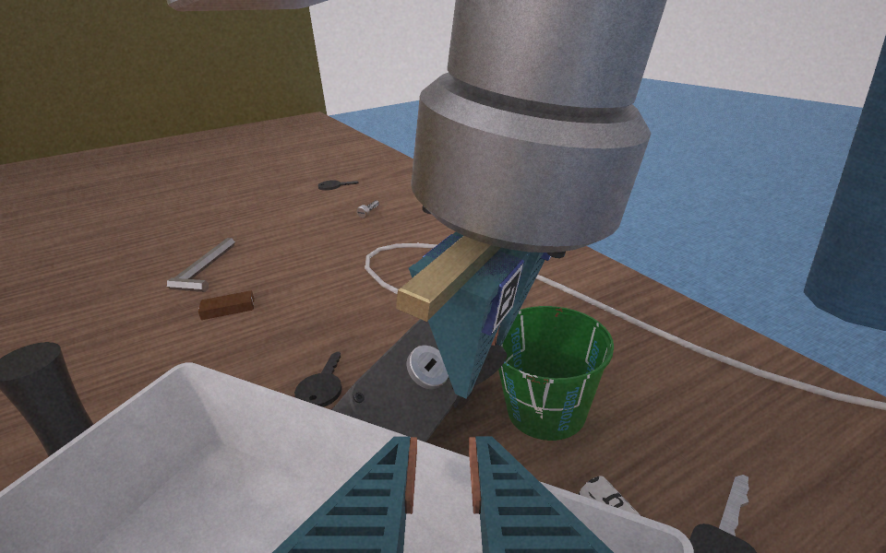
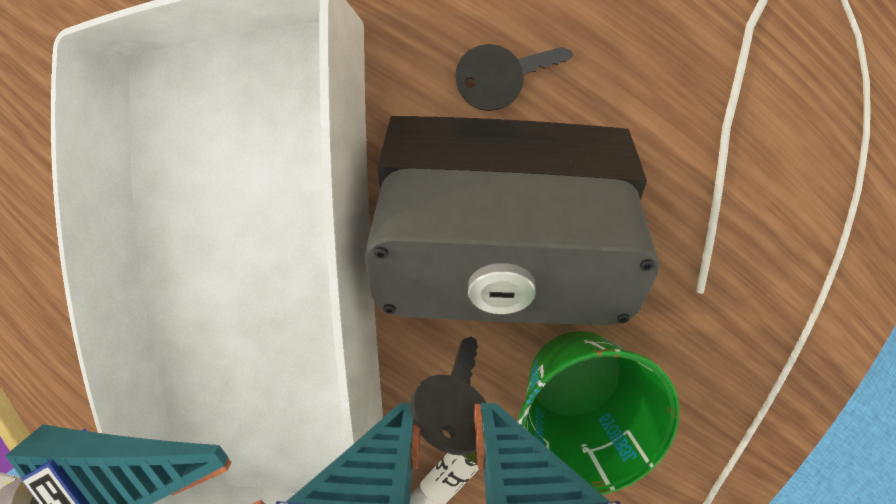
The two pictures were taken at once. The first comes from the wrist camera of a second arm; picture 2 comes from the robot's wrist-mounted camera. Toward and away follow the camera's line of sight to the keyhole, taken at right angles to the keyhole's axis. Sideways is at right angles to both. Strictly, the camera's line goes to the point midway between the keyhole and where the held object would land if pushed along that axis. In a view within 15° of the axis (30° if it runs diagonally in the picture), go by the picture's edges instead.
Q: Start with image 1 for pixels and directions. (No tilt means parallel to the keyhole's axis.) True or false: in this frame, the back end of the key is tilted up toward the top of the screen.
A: True
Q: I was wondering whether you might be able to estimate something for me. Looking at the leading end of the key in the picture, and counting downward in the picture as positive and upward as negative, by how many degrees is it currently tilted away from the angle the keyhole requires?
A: +14°
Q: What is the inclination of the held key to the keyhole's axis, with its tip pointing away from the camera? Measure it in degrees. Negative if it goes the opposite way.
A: 11
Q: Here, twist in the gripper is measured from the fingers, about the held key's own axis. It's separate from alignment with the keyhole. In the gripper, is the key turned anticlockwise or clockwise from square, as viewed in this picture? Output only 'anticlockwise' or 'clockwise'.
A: clockwise
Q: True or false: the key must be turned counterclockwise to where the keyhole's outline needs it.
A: True
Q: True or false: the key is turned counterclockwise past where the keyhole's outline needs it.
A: False
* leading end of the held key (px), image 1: (459, 407)
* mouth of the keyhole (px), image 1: (430, 364)
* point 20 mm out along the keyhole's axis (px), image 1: (452, 343)
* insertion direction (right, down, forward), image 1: [-0.48, 0.57, 0.67]
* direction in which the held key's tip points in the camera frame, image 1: [-0.19, 0.65, 0.74]
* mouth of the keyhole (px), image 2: (501, 294)
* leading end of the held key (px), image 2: (472, 339)
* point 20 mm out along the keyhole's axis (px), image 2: (502, 352)
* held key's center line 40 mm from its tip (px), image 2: (446, 435)
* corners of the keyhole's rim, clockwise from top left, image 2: (489, 291), (514, 292), (513, 298), (489, 297)
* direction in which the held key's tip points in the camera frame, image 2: [0.21, -0.51, 0.83]
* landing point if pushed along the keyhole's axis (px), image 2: (472, 333)
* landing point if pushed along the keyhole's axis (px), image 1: (456, 409)
